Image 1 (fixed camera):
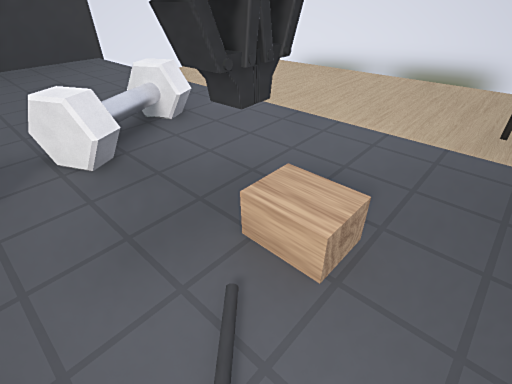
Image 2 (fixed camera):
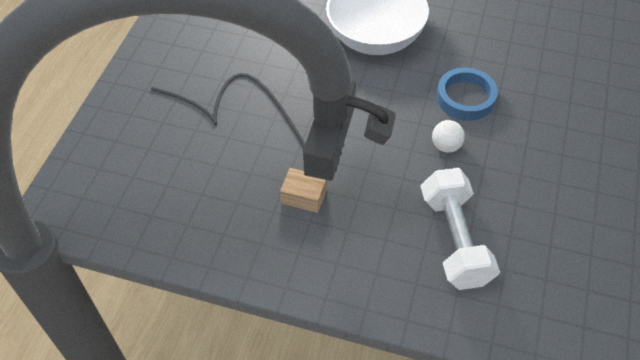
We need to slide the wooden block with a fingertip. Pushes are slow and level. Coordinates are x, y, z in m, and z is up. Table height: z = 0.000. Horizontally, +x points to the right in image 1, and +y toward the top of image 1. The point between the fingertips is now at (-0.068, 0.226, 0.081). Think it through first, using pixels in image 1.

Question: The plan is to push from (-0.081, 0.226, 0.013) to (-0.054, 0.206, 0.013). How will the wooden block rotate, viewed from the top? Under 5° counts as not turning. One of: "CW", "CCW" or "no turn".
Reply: Center of mass: (302, 216)
Path: (225, 203) to (268, 222)
Looking along the push, its line passes 0.014 m right of the center of mass.
Pushing on the right turns it counterclockwise.
Answer: CCW
